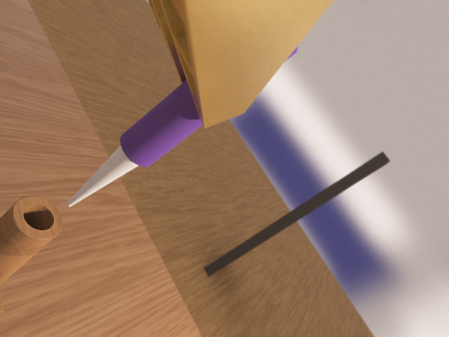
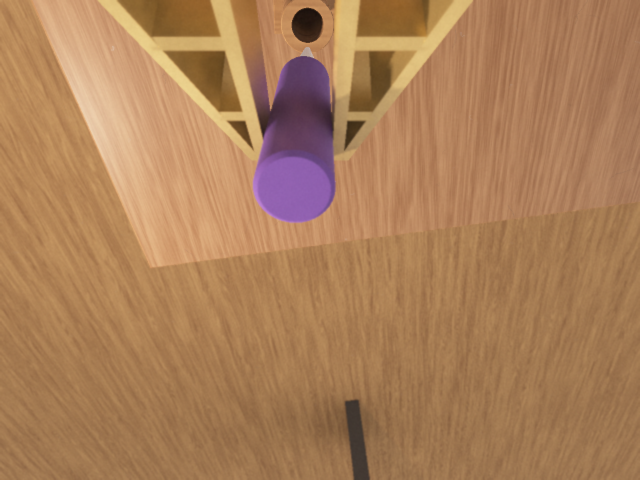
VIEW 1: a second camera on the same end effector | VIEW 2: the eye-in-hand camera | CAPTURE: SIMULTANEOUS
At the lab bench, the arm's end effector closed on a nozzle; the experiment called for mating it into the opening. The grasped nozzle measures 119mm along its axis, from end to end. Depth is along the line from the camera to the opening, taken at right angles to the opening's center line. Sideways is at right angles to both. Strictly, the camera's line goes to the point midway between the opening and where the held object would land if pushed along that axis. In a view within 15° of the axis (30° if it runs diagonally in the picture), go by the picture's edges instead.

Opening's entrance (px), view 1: x=39, y=216
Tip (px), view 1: x=69, y=204
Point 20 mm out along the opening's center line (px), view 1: x=65, y=192
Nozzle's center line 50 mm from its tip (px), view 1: x=143, y=144
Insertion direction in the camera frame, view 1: [-0.75, 0.58, 0.32]
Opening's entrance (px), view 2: x=307, y=25
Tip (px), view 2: x=307, y=49
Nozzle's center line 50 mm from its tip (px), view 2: x=304, y=86
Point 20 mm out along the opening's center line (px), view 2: x=309, y=35
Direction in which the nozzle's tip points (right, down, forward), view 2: [0.00, -0.58, 0.81]
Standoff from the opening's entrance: 11.9 mm
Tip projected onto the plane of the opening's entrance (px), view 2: x=306, y=43
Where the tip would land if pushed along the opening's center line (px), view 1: x=54, y=218
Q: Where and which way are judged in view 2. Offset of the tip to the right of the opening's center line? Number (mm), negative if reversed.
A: -0.6
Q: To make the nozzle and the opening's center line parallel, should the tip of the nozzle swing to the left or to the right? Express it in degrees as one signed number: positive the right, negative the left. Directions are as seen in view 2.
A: -3.2
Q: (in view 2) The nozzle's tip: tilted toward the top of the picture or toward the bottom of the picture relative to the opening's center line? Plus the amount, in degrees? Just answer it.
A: 0.0°
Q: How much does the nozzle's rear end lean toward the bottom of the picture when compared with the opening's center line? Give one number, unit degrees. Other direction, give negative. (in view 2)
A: 0.0
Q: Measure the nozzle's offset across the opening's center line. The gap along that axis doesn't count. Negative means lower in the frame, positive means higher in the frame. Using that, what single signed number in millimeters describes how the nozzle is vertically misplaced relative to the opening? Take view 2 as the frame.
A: -7.0 mm
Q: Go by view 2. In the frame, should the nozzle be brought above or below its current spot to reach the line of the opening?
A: Above
